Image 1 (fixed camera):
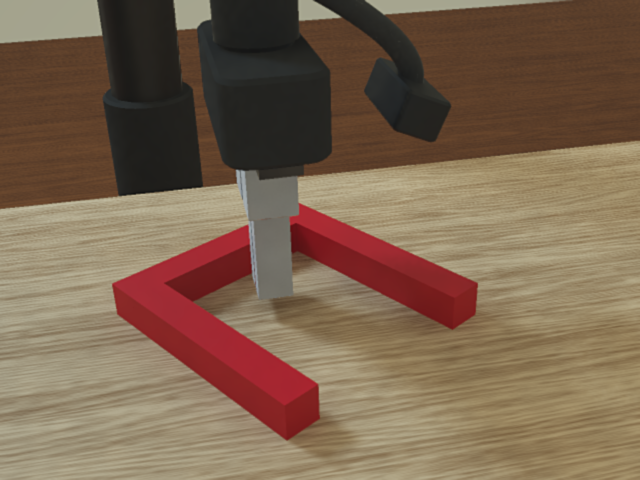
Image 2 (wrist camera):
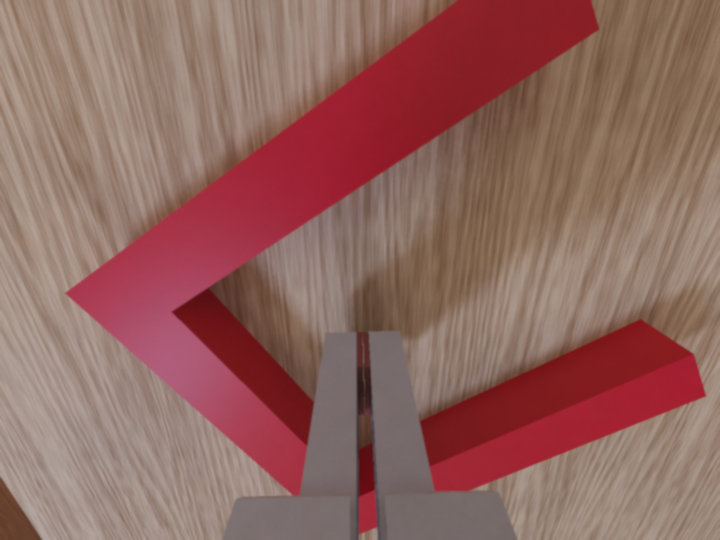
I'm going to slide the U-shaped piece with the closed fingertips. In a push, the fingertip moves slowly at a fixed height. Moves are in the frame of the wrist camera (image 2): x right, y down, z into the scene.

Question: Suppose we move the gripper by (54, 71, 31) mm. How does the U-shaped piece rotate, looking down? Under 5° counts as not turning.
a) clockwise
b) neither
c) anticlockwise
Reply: b
